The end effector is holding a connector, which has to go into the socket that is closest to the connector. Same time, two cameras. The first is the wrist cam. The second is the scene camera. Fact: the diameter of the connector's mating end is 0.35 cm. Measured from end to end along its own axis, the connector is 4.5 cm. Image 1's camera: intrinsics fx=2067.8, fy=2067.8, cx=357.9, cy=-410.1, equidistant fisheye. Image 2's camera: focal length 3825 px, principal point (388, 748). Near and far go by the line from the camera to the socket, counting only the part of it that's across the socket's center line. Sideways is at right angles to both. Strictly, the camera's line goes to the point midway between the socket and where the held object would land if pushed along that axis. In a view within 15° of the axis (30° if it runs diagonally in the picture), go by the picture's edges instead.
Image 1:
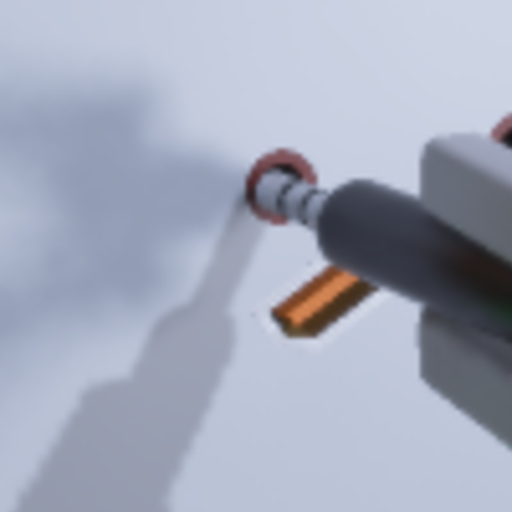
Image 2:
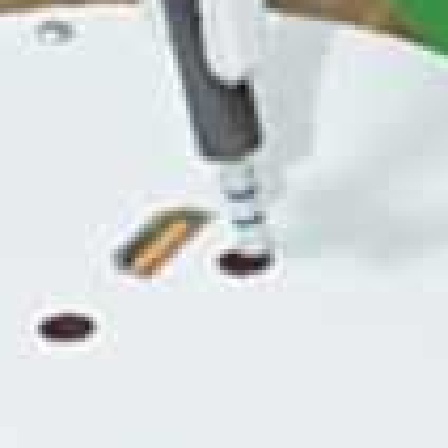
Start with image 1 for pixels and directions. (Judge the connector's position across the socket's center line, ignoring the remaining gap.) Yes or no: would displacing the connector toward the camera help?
No
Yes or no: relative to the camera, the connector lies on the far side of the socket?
No
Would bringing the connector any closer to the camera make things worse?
Yes
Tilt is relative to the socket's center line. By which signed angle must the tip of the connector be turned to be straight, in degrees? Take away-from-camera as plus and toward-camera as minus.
+9°
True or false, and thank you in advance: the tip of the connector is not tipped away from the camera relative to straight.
True
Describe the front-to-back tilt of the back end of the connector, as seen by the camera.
Leaning away from the camera
